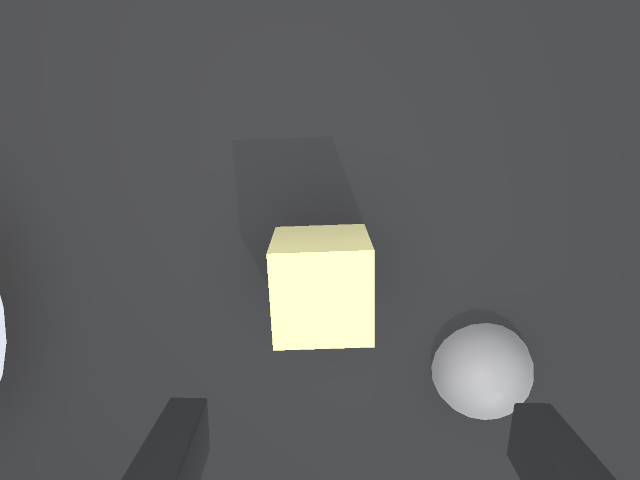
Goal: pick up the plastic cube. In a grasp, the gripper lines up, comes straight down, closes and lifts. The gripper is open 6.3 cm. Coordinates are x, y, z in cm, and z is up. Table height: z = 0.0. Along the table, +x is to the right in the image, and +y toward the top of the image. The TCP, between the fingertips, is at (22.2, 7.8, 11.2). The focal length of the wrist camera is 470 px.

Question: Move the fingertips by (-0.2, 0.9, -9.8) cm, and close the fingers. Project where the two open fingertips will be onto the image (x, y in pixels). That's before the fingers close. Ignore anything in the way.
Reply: (256, 245) and (412, 248)

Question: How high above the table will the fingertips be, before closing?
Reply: 1.4 cm

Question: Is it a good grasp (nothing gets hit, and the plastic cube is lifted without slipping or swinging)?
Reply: Yes.

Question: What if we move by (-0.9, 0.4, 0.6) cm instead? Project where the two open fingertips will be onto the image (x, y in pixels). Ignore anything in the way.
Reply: (155, 431) and (481, 436)

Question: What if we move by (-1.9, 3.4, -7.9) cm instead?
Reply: (198, 193) and (378, 196)
